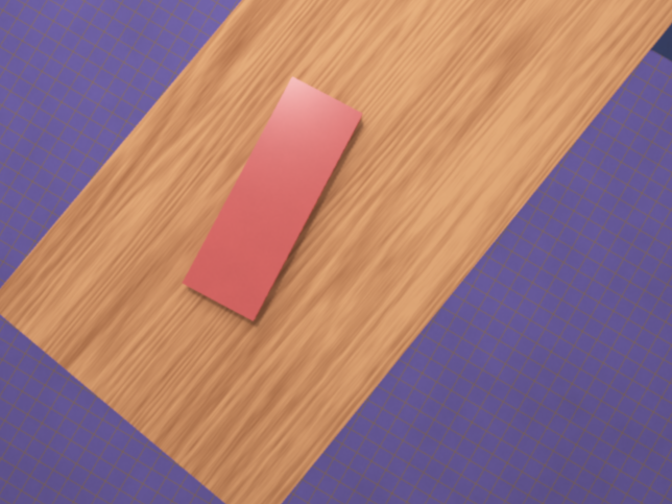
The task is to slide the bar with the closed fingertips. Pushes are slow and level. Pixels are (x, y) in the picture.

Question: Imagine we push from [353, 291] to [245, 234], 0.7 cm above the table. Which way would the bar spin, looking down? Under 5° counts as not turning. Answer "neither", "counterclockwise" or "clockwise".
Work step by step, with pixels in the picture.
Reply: In the picture, it goes mostly left.
The center of mass is at [273, 198].
The push's line passes below the center of mass.
Pushing left, below the center of mass, turns it clockwise.
Answer: clockwise
